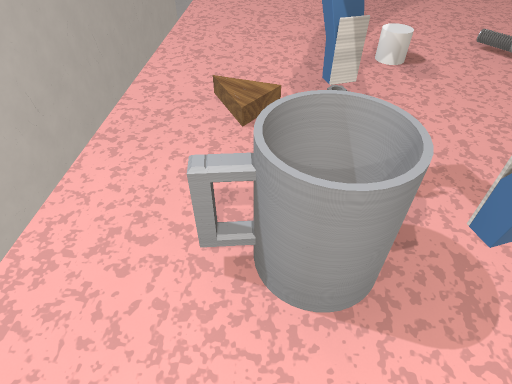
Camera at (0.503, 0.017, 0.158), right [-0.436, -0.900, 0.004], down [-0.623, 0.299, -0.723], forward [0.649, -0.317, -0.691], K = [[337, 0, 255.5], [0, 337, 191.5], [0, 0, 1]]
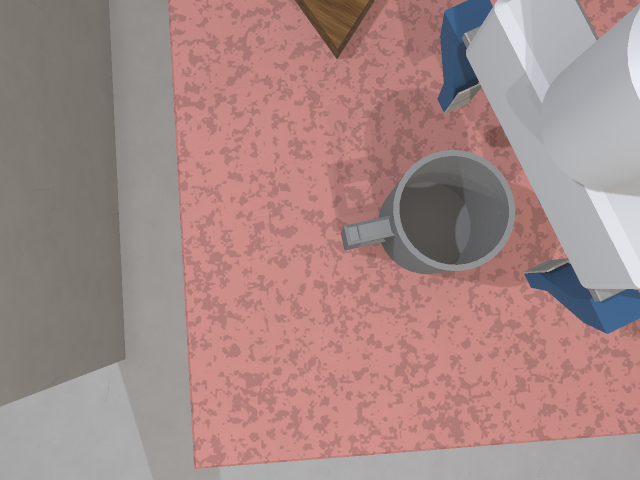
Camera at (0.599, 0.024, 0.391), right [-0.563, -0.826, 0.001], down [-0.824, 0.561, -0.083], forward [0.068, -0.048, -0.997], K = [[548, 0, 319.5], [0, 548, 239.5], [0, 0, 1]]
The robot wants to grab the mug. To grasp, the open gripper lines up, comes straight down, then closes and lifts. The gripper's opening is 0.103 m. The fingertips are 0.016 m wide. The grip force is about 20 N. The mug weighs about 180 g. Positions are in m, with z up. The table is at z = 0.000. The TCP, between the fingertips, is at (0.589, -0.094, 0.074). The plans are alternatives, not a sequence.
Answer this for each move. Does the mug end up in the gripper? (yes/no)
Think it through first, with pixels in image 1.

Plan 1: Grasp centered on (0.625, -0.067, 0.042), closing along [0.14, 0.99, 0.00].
Open fingertips: (203, 179) and (378, 143)
Their height above the table: 0.042 m
Way in: clear.
The fingers overlap it by 0.040 m from their tips.
They meet a corner or a slope.
That's too steep for friction to hold.
Answer: no

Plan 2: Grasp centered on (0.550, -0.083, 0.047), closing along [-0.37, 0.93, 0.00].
Open fingertips: (362, 337) and (467, 182)
Their height above the table: 0.047 m
Way in: clear.
Between the pads: nothing. They close 0.003 m to the side of it.
Answer: no
